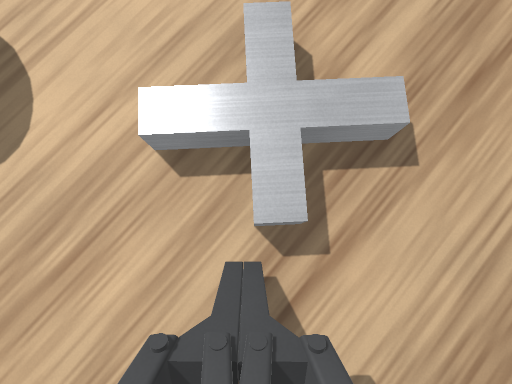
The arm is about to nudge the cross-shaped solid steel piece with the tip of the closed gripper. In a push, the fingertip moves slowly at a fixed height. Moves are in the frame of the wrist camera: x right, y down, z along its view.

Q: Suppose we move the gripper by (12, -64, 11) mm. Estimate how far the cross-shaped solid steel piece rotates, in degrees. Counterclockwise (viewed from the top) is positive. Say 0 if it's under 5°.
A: 0
